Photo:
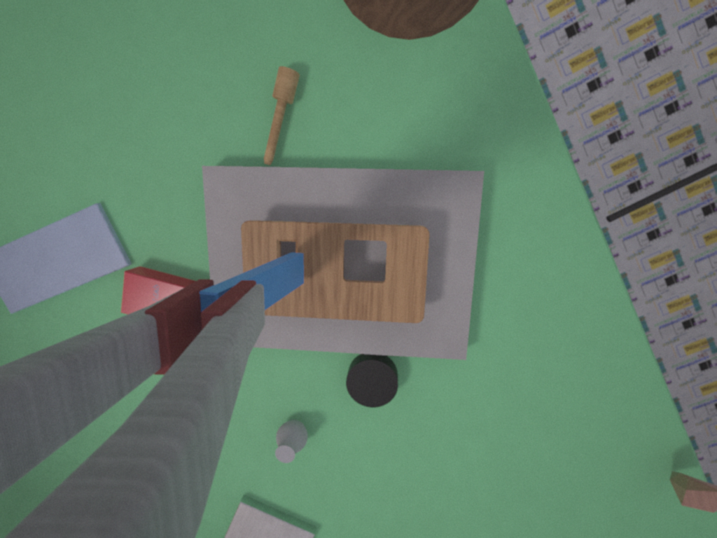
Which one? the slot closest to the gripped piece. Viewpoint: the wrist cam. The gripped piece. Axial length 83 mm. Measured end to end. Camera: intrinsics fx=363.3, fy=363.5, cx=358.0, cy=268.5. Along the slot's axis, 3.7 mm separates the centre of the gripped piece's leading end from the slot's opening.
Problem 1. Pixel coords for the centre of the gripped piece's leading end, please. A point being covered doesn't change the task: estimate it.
(298, 267)
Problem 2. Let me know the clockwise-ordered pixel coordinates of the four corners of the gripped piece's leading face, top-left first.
(293, 253), (302, 254), (303, 281), (293, 280)
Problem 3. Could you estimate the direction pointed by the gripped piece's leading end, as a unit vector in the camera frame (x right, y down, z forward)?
[0.21, -0.21, 0.95]
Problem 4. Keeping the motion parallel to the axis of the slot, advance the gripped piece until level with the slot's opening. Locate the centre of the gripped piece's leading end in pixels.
(299, 266)
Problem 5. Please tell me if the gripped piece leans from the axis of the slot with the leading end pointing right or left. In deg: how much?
Right, 7 degrees
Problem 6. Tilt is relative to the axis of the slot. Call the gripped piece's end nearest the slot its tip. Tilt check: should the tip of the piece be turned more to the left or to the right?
left
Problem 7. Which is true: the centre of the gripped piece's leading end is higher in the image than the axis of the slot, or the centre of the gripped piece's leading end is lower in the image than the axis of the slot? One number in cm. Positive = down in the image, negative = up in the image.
+0.4
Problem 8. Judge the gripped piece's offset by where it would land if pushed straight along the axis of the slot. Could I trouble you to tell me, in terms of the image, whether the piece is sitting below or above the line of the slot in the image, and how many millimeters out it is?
Below, 4 mm
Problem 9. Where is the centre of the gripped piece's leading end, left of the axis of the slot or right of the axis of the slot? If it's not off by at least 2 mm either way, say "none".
Right
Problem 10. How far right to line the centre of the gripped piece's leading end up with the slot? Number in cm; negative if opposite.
-0.7
